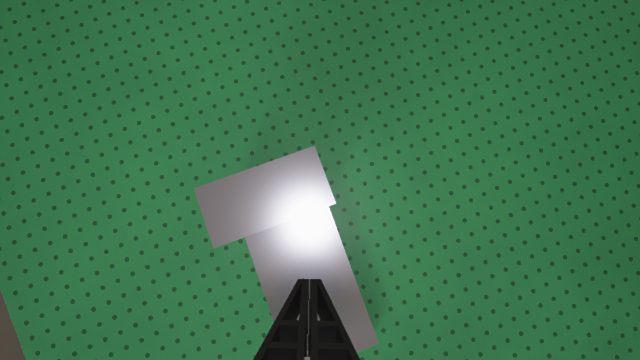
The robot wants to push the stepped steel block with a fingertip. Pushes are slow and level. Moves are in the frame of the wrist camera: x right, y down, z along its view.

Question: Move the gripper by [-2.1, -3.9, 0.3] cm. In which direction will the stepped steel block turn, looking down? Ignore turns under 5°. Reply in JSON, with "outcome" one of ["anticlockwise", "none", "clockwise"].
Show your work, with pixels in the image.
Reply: The push goes from [309, 292] to [259, 197].
In the image, it goes mostly up.
The center of mass is at [290, 236]. Projected to the push's height, it's at [285, 243].
The push's line passes through the center of mass.
Pushing up, through the center of mass, slides it with almost no turn.
Answer: {"outcome": "none"}
